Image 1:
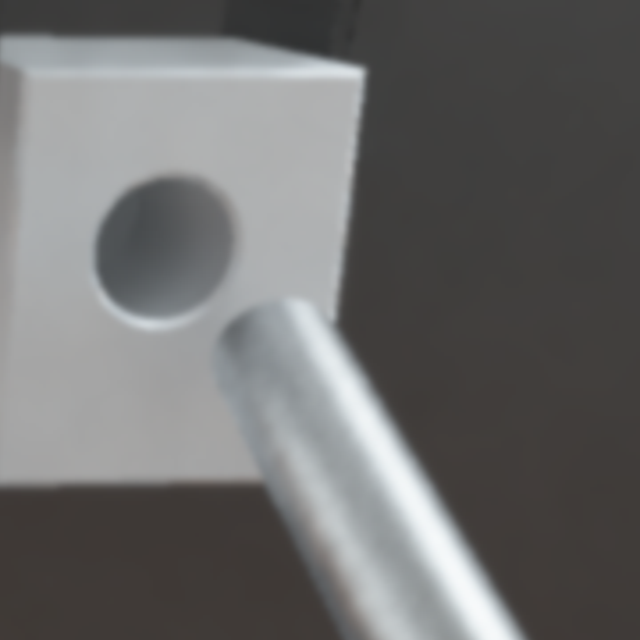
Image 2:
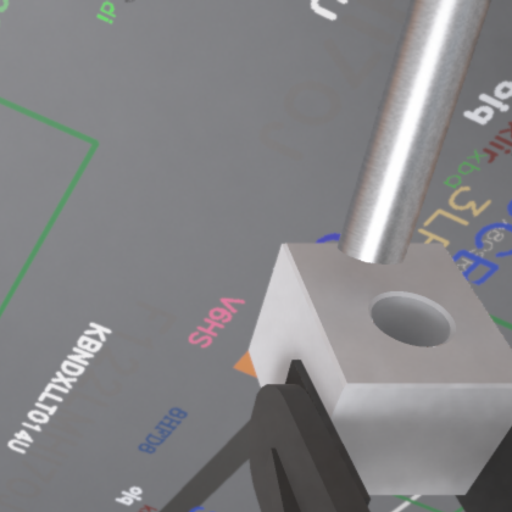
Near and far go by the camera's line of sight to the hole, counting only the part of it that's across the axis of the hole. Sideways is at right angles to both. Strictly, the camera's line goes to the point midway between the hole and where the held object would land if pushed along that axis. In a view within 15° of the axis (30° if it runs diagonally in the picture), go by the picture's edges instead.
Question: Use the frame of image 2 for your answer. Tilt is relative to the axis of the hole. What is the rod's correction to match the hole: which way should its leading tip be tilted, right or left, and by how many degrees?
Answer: Left, 5 degrees
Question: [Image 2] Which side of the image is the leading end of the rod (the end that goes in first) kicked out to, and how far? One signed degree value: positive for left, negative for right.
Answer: -5°
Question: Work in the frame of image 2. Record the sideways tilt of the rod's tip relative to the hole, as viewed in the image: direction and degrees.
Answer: Right, 5°
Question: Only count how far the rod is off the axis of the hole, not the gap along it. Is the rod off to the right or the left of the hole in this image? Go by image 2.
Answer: The left
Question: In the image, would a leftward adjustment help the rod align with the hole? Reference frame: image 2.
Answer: No
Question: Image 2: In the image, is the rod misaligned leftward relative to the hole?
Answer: Yes
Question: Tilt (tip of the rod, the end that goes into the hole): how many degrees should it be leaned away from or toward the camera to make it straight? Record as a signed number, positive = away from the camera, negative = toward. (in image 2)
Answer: 18°
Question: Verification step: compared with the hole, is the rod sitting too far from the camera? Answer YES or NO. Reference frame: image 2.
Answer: YES
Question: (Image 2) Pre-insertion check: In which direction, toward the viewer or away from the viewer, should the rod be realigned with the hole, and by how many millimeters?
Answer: Toward the viewer, 2 mm
